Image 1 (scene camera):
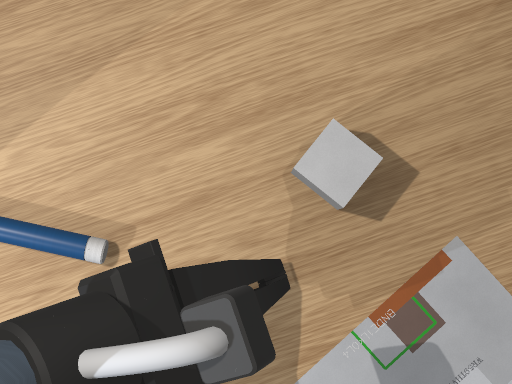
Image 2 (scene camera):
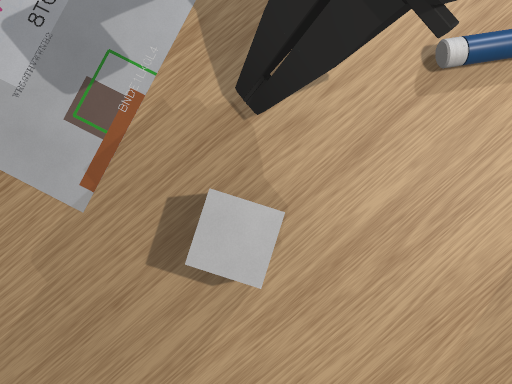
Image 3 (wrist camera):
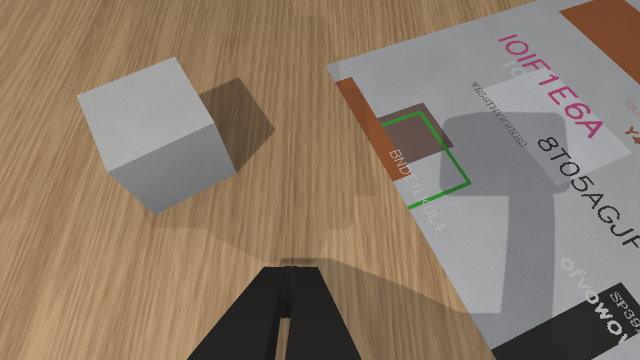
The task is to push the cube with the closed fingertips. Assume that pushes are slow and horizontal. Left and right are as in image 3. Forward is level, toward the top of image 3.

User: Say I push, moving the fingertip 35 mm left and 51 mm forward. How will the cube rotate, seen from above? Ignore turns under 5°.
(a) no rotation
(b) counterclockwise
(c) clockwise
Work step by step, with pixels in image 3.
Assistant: The push goes from [291, 274] to [218, 158].
In image 3, it goes mostly up.
The center of mass is at [164, 138]. Projected to the push's height, it's at [174, 153].
The push's line passes right of the center of mass.
Pushing up, right of the center of mass, turns it counterclockwise.
Answer: b
